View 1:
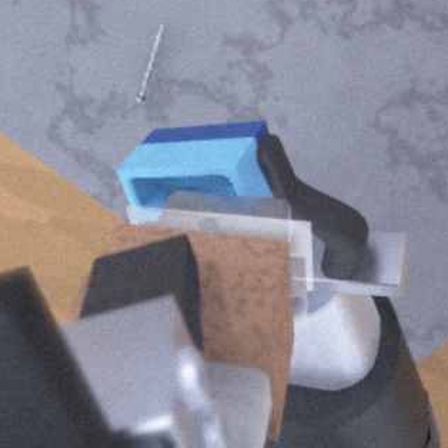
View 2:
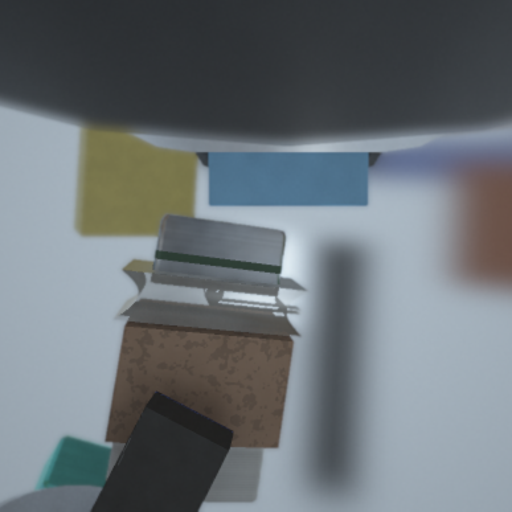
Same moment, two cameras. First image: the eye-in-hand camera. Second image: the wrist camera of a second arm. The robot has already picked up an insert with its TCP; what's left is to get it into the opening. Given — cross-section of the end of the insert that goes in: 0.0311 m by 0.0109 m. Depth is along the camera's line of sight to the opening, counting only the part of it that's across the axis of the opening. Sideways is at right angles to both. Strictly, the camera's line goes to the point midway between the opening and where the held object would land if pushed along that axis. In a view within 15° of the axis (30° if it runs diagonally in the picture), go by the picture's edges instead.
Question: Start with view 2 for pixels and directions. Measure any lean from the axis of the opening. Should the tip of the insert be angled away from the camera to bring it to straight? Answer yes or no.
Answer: no
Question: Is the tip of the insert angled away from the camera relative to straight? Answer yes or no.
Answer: yes
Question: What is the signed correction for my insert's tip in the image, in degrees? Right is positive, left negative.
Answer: -9°
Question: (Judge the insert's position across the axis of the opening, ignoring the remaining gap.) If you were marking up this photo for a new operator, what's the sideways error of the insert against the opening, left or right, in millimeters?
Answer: Left, 16.1 mm
